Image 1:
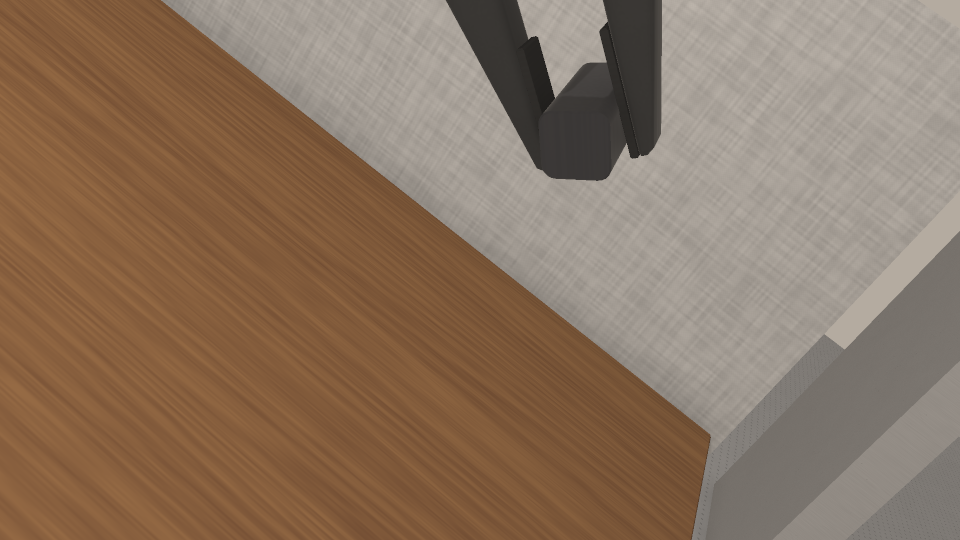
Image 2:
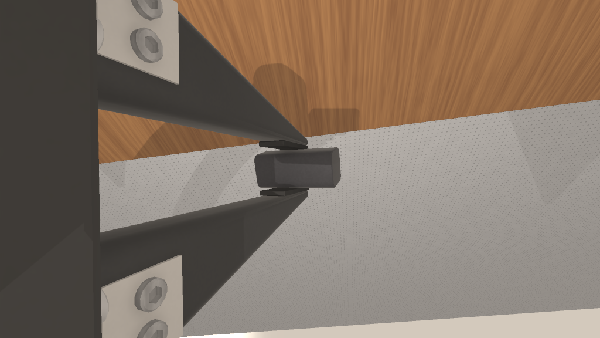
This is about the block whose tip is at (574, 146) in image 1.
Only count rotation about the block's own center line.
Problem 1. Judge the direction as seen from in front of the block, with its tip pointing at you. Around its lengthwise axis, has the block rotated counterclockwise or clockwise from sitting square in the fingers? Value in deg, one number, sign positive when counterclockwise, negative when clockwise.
-13
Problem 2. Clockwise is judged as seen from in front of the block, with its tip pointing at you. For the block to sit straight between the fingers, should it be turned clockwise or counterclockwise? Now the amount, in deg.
Counterclockwise, 13°
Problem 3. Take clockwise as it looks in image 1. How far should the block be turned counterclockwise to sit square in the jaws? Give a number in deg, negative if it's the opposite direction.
13
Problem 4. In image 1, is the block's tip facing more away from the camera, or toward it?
Toward
